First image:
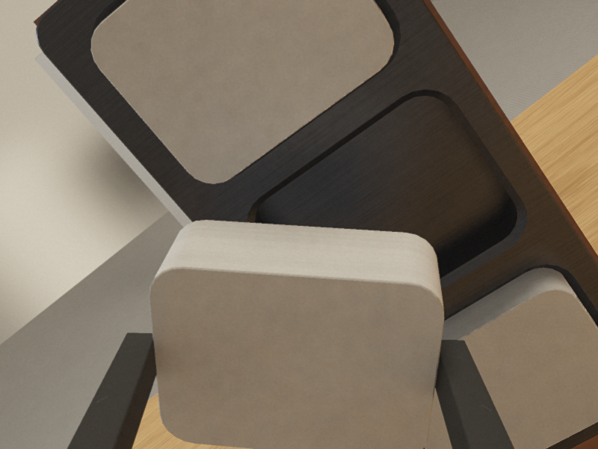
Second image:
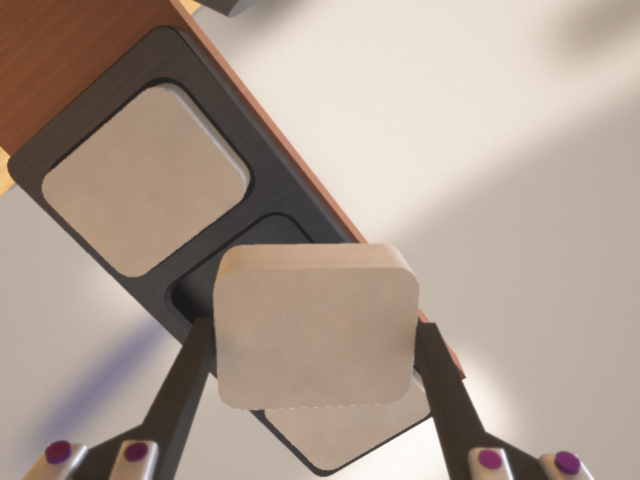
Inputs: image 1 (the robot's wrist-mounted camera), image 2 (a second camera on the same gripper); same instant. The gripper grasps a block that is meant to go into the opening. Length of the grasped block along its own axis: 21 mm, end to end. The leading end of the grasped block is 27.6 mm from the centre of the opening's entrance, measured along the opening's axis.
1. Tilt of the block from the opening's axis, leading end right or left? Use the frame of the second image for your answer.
Left

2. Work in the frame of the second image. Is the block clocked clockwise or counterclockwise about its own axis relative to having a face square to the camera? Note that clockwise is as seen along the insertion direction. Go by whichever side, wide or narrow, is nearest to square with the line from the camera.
Clockwise

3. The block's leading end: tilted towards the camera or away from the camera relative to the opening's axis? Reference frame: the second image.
Away

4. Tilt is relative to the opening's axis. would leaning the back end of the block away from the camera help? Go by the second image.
yes

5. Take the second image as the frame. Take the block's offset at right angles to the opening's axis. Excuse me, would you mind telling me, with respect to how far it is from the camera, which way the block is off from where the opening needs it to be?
Too near the camera

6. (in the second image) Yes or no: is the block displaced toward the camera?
Yes

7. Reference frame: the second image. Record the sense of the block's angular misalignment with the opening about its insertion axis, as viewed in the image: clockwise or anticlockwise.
clockwise

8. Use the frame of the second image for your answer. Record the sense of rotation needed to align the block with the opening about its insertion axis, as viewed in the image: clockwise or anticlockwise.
anticlockwise

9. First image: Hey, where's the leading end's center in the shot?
(302, 313)

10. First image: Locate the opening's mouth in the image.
(385, 223)

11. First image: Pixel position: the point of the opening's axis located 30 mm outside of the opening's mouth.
(396, 278)

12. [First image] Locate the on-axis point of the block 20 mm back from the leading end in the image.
(293, 368)

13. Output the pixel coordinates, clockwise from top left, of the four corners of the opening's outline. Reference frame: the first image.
(241, 218), (433, 84), (530, 227), (345, 340)

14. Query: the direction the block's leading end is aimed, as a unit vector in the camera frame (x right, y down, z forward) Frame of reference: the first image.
[0.10, -0.45, 0.89]

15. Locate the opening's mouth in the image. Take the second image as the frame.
(258, 298)

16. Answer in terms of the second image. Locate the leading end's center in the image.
(312, 309)

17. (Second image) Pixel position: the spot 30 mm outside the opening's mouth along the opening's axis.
(249, 342)

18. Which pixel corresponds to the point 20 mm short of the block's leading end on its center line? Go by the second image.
(317, 340)

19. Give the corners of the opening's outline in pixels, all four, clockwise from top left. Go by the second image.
(160, 297), (280, 208), (354, 298), (239, 375)

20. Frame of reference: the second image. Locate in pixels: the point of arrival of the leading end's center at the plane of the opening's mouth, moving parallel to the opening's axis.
(312, 272)

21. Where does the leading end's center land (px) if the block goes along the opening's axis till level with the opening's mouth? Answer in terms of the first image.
(305, 259)

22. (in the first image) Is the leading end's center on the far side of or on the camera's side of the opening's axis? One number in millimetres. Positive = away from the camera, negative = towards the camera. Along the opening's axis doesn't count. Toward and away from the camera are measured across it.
8.9

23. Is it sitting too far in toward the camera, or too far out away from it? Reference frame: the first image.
Too far out away from it
